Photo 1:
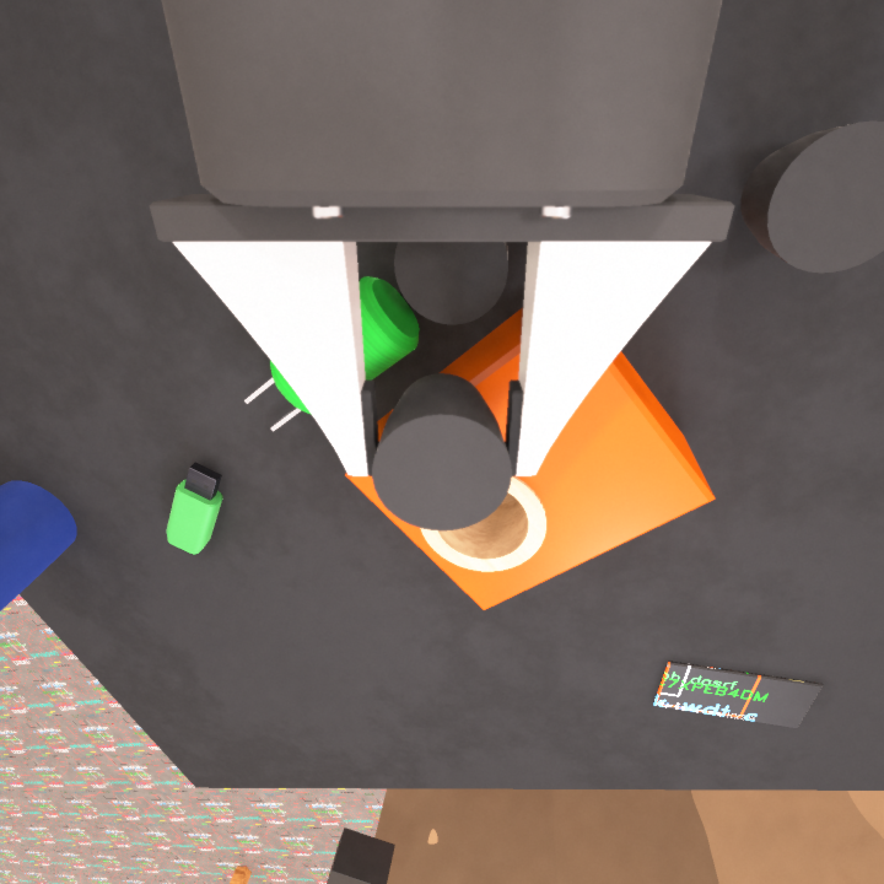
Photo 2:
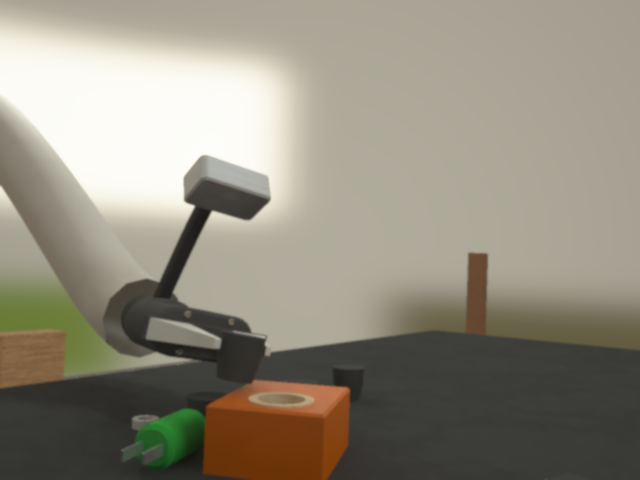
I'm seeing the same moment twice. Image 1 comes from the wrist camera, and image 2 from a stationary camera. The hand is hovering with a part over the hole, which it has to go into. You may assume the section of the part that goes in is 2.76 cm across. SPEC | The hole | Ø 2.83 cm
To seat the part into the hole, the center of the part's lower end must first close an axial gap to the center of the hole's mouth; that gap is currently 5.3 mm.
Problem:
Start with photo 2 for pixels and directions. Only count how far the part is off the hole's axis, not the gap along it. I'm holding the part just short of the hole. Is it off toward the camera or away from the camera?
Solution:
It's off away from the camera.
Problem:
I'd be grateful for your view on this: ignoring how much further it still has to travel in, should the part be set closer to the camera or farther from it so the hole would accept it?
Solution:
closer
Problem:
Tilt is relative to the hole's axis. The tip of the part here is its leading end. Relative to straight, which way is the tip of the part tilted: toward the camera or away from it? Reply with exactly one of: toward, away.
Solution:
toward
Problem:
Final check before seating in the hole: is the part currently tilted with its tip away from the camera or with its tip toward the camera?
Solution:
It is tilted with its tip 4° toward the camera.
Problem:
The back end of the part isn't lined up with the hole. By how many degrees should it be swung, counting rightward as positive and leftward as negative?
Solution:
-9°
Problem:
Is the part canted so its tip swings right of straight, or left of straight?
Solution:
Left
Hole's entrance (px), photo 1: (481, 523)
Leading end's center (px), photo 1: (442, 414)
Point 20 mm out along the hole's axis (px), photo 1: (473, 569)
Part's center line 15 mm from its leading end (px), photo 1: (442, 443)
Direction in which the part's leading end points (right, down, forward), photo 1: [0.00, -0.50, 0.86]
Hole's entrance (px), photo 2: (281, 398)
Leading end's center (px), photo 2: (234, 380)
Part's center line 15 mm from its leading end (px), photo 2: (239, 356)
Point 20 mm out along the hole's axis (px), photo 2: (282, 364)
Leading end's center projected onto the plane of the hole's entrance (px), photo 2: (234, 388)
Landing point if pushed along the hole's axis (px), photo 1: (445, 405)
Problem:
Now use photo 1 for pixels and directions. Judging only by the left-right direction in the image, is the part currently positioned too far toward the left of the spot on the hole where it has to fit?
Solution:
Yes
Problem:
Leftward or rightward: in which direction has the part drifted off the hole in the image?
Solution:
Leftward
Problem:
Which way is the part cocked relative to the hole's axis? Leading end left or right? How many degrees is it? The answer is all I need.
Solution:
10° left
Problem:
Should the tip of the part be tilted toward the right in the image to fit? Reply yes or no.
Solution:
yes
